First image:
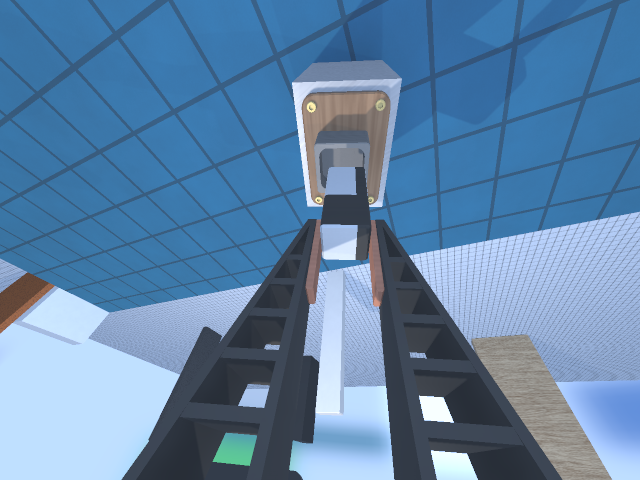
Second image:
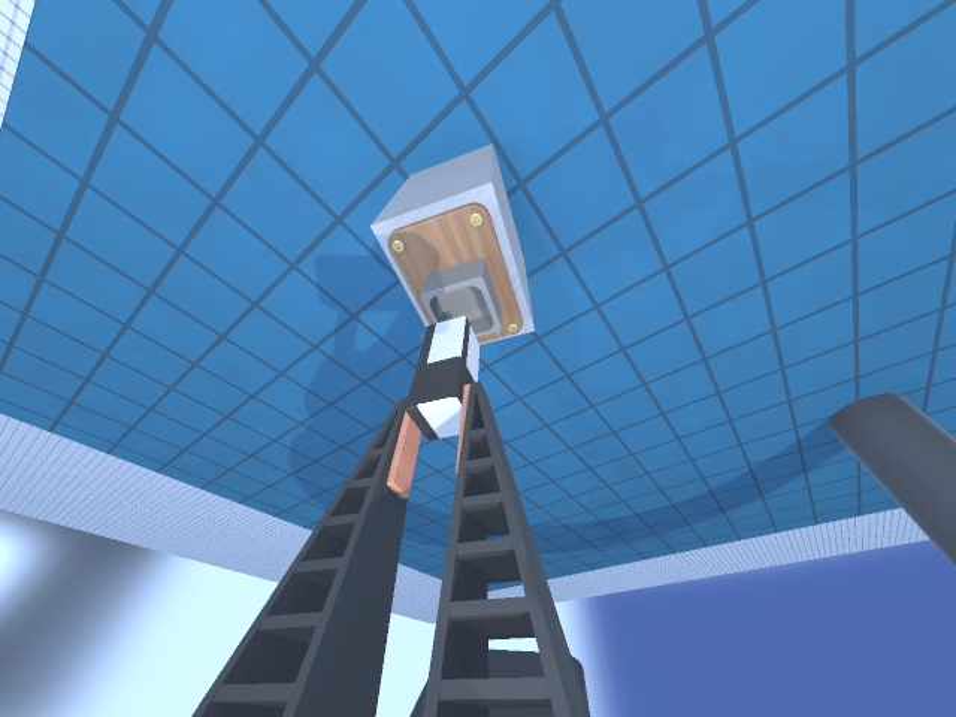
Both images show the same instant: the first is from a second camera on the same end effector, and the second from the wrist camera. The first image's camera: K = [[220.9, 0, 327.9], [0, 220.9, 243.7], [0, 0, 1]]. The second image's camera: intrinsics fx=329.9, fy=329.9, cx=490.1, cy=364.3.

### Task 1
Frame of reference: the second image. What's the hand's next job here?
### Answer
It's lined up and straight, so guide it straight in.
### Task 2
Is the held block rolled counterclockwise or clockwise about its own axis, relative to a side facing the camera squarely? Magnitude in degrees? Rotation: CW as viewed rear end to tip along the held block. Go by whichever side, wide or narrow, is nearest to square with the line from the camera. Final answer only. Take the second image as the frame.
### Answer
Counterclockwise, 29°
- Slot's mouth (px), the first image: (341, 170)
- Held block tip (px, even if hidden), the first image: (346, 183)
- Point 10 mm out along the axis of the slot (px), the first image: (341, 179)
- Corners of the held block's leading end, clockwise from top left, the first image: (330, 168), (363, 167), (361, 196), (331, 196)
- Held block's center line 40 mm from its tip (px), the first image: (345, 238)
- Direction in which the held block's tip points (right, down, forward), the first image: [0.07, -0.70, 0.71]
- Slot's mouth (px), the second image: (462, 314)
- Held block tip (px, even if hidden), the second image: (454, 336)
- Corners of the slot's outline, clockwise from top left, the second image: (426, 298), (478, 283), (496, 328), (447, 341)
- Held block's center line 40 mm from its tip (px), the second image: (442, 413)
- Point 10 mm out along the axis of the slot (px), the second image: (460, 327)
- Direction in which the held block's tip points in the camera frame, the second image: [0.01, -0.66, 0.75]
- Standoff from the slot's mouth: 14.4 mm
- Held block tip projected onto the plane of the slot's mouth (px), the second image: (457, 316)
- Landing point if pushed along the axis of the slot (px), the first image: (346, 169)
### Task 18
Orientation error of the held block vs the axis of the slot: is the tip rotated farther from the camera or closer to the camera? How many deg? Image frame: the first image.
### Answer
0°
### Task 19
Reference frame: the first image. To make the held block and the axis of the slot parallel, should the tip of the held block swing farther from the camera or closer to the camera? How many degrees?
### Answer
0°
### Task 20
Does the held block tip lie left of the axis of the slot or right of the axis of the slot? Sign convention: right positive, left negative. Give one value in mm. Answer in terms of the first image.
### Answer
2.6
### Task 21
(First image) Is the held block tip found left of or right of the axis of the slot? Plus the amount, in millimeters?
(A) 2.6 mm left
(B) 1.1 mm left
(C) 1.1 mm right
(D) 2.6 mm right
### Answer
D
